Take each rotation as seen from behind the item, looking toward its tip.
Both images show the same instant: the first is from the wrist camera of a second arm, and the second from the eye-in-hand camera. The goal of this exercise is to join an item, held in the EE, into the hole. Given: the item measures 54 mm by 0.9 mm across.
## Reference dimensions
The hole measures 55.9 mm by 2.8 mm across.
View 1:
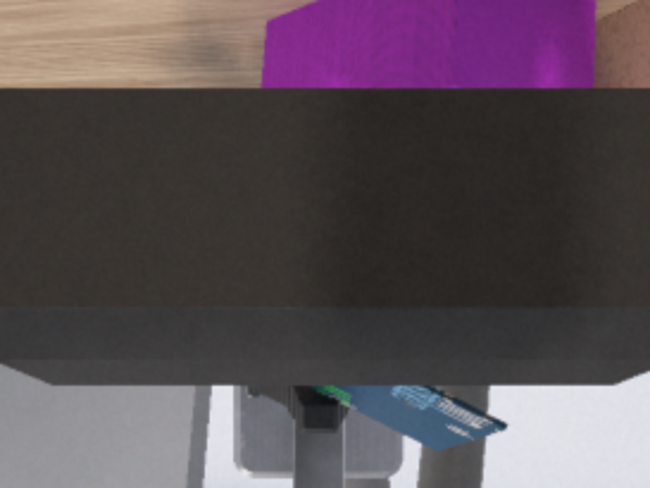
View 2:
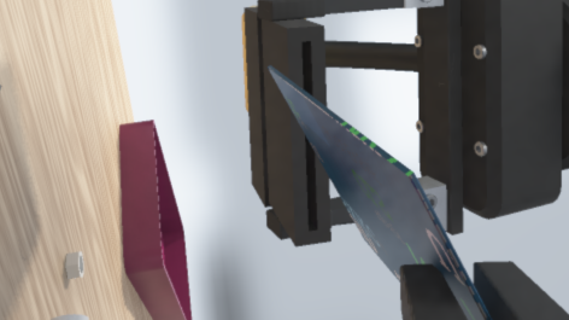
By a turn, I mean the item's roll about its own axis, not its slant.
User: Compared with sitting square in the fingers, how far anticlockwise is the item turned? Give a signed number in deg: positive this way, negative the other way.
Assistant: 27
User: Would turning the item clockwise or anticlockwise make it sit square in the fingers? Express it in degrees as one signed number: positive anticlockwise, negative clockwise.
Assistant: -27
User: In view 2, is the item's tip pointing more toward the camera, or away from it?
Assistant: away
